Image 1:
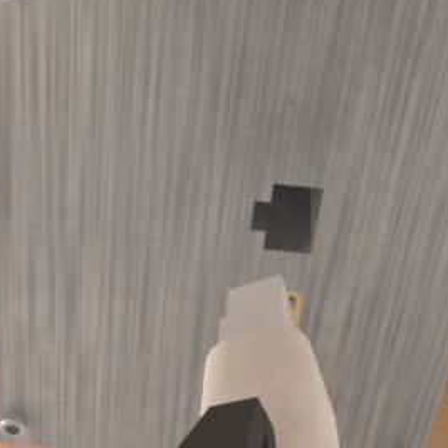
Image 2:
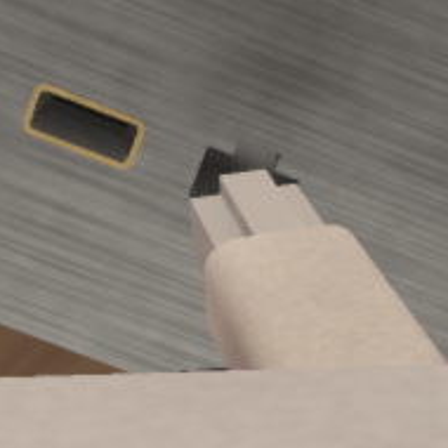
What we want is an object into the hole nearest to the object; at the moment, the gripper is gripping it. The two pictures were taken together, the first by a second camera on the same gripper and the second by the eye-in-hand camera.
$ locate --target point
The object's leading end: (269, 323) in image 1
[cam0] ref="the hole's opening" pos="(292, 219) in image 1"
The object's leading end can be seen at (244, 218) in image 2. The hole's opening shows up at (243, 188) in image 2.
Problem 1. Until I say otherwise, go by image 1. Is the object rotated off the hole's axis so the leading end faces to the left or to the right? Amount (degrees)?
left, 2.0 deg

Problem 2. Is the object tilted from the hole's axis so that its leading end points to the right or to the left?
left

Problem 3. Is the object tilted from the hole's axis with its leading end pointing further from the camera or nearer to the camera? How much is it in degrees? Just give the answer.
further, 18.2 deg

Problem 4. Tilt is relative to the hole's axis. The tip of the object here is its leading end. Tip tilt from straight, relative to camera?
18.2° away from the camera.
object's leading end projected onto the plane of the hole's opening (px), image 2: (252, 167)
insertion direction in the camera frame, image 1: [0.00, -0.51, 0.86]
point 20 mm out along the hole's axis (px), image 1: (293, 329)

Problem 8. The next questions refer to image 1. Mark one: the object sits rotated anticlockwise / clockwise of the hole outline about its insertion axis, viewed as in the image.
anticlockwise
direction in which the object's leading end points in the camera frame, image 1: [-0.04, -0.21, 0.98]
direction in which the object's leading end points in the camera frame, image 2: [-0.25, -0.38, 0.89]
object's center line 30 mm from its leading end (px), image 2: (326, 358)
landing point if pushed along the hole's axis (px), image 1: (272, 217)
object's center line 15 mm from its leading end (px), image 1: (271, 393)

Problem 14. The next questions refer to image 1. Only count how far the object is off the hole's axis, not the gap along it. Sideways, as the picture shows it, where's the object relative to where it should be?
Too far left

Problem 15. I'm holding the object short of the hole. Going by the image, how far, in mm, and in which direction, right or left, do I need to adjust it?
2.9 mm, right
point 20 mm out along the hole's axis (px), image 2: (233, 243)
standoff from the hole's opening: 19.5 mm
